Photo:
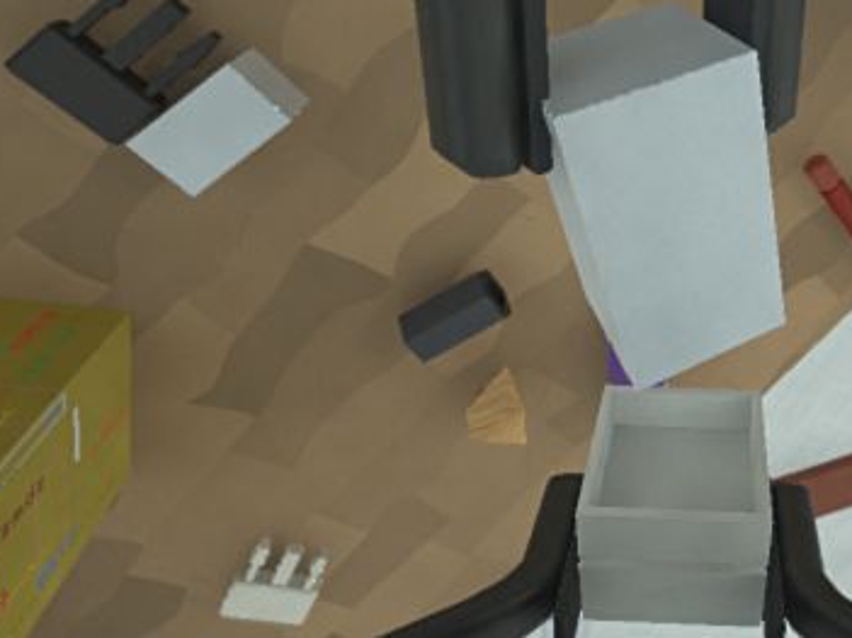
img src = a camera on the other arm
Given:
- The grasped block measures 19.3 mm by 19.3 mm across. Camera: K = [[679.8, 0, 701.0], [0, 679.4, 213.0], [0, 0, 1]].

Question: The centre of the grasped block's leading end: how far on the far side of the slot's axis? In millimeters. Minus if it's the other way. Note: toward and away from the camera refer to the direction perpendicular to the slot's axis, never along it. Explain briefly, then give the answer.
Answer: Leading end at (680, 308), slot at (679, 445)
Gap along the axis ≈ 28.5 mm
Pushed straight in, it lands at (676, 474)
Its miss has a component of 29.1 px towards the camera
Scale that way ≈ 5.14 px/mm
Offset = 29.1 / 5.14 = 5.7 mm
Answer: -5.7
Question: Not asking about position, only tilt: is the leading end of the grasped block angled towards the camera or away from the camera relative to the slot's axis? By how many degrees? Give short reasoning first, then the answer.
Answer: If it were straight, the grasped block would be seen about 56° from end-on
It's seen about 47° from end-on
Its rear end leans 56 - 47 = 9° towards the camera, so its leading end points away from the camera
Answer: away, 9°
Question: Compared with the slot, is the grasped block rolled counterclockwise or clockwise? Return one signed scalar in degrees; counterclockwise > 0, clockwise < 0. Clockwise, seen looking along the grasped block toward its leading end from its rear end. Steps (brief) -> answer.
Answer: Across its leading end, its midline runs from (608, 339) to (747, 279)
Matched to the slot, that would run from (605, 316) to (756, 301)
So it's rolled about 26° counterclockwise
Answer: 26
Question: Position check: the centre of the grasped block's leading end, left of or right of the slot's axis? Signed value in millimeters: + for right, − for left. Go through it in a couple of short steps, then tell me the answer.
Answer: Leading end at (680, 308), slot at (679, 445)
Gap along the axis ≈ 28.5 mm
Pushed straight in, it lands at (676, 474)
Its miss has a component of 2.3 px left
Scale that way ≈ 6.77 px/mm
Offset = 2.3 / 6.77 = 0.3 mm
Answer: -0.3
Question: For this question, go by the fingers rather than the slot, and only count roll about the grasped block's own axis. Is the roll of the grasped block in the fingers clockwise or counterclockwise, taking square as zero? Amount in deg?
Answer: clockwise, 10°
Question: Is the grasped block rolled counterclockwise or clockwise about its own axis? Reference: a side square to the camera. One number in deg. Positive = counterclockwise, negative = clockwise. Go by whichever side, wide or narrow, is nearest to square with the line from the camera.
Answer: 15
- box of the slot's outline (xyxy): [588, 390, 760, 513]
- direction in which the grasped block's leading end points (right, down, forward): [0.15, 0.80, 0.58]
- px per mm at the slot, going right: 6.6
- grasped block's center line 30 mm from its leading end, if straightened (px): (685, 72)
